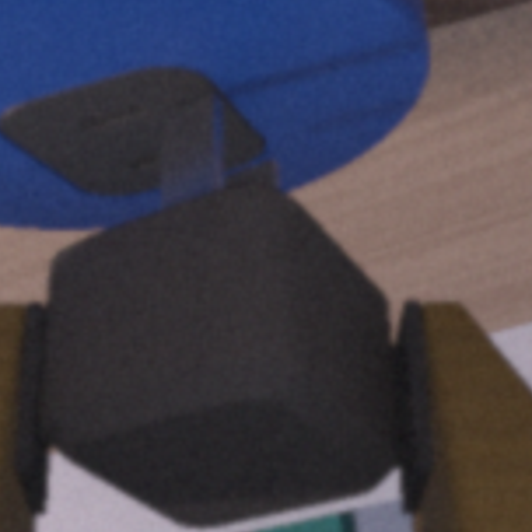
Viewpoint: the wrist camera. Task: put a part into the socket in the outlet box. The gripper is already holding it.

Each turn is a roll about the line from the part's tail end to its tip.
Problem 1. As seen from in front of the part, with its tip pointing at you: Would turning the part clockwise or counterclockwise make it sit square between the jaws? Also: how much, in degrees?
Counterclockwise, 30.7 degrees

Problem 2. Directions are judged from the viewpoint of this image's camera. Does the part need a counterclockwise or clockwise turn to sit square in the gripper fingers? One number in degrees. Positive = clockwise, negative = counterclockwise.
+30.7
